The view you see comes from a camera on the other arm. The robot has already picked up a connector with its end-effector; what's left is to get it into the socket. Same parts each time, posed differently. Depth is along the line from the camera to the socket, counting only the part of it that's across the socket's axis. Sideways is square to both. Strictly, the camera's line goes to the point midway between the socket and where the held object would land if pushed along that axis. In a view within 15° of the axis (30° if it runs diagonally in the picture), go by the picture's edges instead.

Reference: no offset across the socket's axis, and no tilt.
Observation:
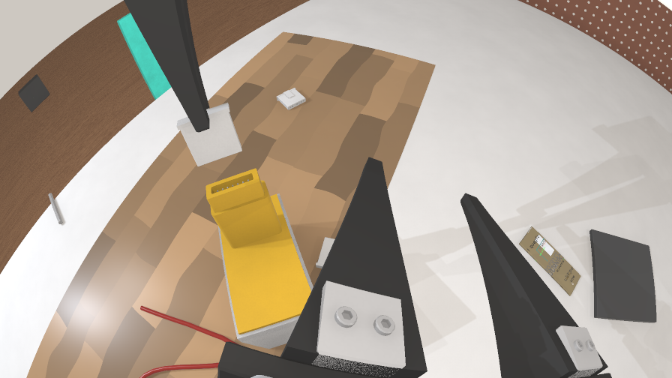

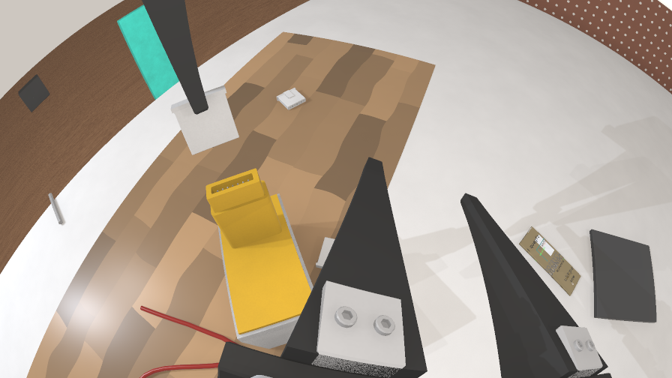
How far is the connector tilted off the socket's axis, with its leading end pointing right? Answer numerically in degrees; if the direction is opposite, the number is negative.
-1.1
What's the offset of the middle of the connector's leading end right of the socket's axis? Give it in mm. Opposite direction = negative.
0.4
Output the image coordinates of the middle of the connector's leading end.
(215, 143)
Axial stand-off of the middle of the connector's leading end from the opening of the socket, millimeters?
28.6 mm

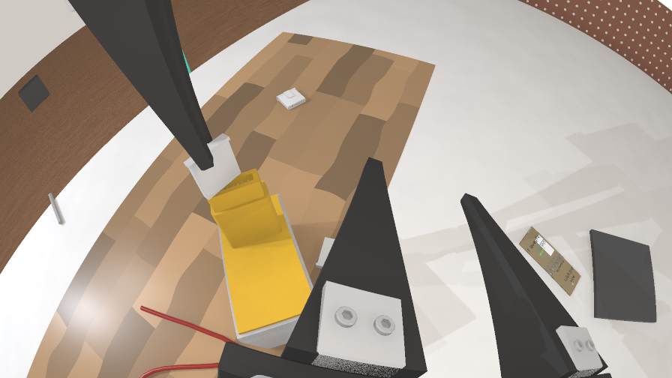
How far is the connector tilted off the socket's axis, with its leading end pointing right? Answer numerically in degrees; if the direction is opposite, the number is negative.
0.0
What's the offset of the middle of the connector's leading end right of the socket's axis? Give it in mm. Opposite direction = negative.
-4.7
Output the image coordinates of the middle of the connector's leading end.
(222, 184)
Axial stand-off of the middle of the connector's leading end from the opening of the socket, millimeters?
0.4 mm
